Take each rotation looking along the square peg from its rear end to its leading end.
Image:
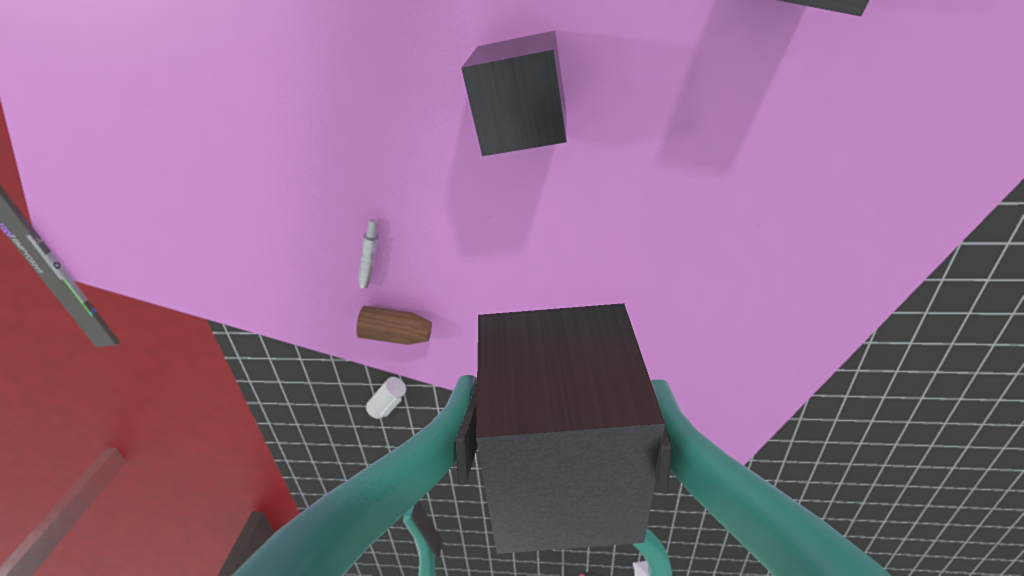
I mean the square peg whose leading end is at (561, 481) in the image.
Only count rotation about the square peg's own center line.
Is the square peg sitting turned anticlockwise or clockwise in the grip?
anticlockwise

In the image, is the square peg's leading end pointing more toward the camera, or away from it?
away

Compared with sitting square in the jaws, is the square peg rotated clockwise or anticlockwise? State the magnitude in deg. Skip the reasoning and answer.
anticlockwise, 7 deg
